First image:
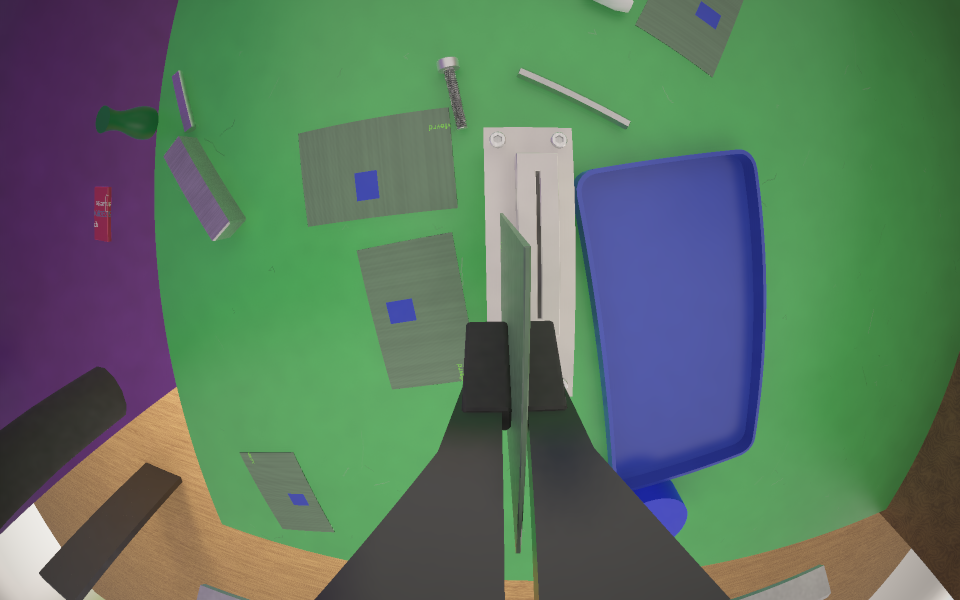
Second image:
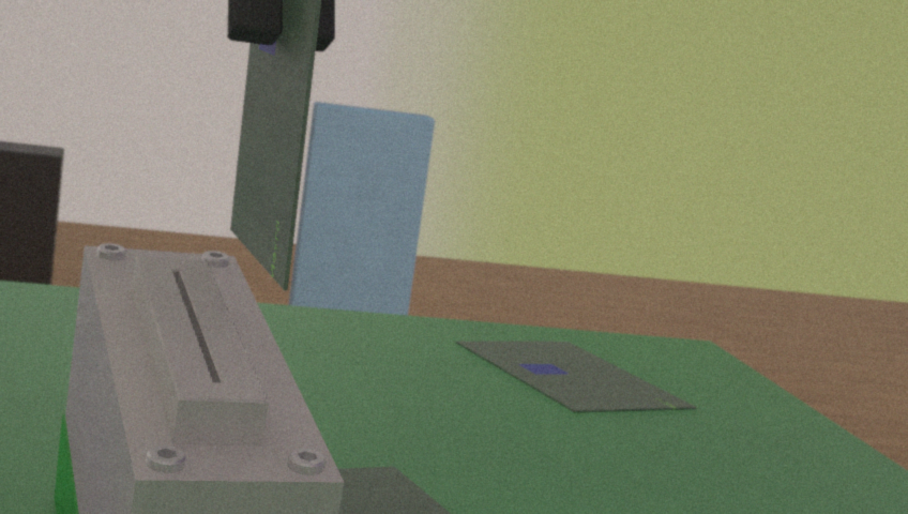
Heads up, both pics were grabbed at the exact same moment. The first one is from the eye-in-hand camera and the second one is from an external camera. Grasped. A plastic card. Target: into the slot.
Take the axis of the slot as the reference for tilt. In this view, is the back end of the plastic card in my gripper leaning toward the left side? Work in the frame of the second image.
Yes
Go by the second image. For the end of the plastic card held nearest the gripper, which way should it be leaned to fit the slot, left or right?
right
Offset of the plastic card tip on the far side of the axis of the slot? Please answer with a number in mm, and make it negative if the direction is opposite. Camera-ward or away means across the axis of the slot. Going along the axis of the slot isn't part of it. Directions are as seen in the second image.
18.7
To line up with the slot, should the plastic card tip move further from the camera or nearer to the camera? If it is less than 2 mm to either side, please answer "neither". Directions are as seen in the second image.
Nearer
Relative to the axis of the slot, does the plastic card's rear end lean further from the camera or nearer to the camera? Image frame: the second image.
Further
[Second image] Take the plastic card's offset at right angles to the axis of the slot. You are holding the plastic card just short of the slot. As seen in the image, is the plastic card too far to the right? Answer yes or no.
Yes
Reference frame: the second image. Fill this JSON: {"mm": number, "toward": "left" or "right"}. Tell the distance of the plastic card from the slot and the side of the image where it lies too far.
{"mm": 10.1, "toward": "right"}
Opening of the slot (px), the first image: (539, 244)
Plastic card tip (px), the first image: (502, 291)
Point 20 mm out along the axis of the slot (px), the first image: (546, 244)
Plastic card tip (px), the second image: (256, 258)
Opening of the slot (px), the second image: (195, 320)
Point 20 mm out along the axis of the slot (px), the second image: (208, 223)
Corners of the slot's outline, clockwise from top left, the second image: (173, 271), (180, 271), (220, 379), (213, 379)
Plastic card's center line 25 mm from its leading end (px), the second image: (269, 137)
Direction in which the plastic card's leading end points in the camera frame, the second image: [-0.13, 0.97, 0.19]
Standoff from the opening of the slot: 7.9 mm
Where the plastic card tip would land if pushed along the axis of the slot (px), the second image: (251, 293)
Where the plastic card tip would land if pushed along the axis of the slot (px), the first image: (501, 289)
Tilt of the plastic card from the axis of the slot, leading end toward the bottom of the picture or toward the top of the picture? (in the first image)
Up
